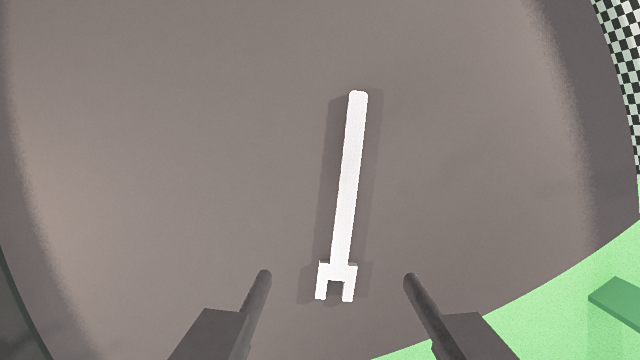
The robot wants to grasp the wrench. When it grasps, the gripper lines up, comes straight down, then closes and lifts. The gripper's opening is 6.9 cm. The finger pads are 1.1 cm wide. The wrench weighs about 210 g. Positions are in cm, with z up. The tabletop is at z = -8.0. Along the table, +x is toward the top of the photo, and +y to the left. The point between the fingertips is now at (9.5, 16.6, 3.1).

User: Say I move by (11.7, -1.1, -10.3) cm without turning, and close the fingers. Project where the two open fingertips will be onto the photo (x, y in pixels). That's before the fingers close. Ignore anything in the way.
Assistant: (303, 87) and (388, 91)

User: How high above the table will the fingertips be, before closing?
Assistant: 0.9 cm

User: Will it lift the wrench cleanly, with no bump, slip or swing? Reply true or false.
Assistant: false

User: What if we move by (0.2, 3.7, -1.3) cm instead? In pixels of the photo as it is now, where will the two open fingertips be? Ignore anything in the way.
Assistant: (212, 263) and (332, 270)

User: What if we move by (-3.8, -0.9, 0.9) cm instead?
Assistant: (290, 348) and (415, 347)

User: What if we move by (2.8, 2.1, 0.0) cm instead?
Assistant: (230, 226) and (366, 231)

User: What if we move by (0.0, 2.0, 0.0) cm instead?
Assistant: (235, 277) and (365, 283)

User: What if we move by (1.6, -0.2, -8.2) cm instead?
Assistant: (290, 217) and (381, 220)

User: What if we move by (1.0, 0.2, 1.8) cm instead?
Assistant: (262, 274) and (409, 277)

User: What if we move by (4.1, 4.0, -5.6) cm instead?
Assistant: (225, 188) and (326, 191)
